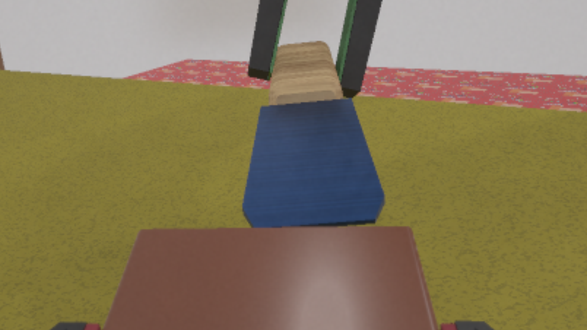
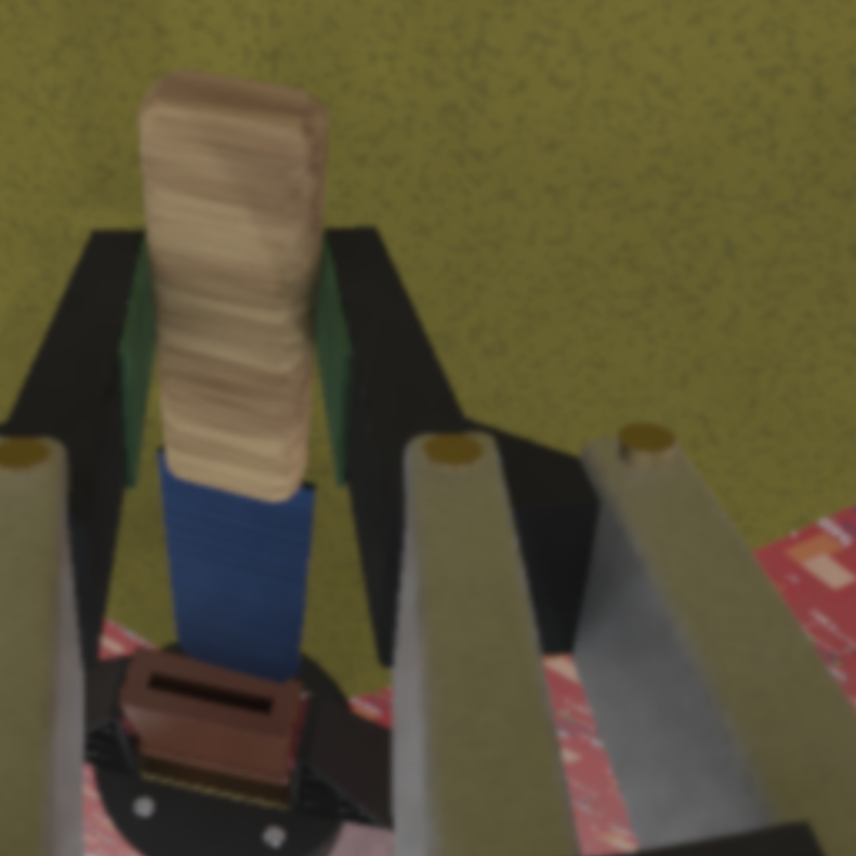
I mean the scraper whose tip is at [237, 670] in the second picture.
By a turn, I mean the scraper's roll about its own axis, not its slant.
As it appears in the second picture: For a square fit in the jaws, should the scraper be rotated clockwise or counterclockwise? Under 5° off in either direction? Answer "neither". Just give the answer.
Counterclockwise
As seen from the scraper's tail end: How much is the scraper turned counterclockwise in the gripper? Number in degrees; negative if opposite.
-17.8
